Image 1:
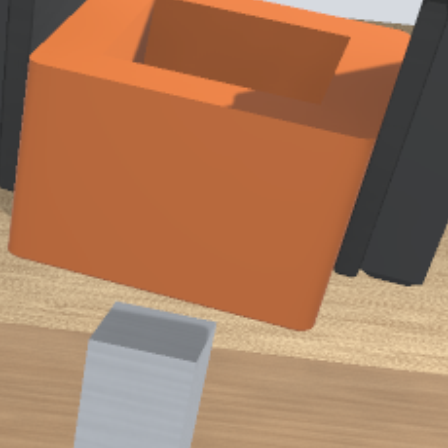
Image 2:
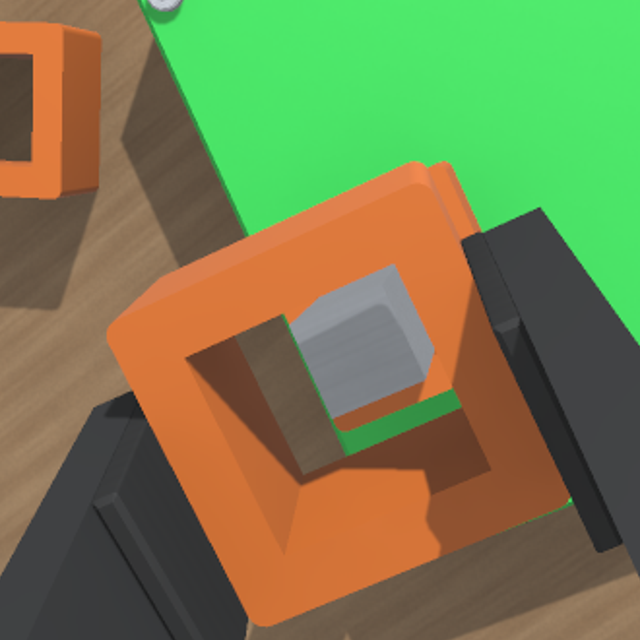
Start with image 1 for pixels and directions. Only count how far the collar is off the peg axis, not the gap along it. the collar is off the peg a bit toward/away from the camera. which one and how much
away, 1.5 mm
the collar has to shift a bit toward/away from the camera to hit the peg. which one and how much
toward, 1.5 mm
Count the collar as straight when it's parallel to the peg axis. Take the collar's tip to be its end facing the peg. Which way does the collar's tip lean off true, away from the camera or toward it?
Away
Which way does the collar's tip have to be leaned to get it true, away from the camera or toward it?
Toward
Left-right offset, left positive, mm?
-1.8 mm
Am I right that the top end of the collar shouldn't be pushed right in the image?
Yes
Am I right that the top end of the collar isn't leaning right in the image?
No
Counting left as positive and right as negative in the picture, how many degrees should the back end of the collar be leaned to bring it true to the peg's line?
2.3°
